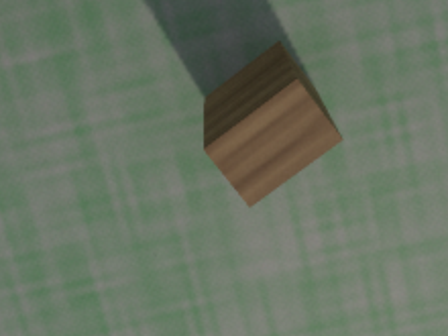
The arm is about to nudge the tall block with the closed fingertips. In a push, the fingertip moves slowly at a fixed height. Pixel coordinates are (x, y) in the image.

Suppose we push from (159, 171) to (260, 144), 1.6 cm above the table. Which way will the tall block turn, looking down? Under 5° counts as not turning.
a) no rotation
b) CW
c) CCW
c
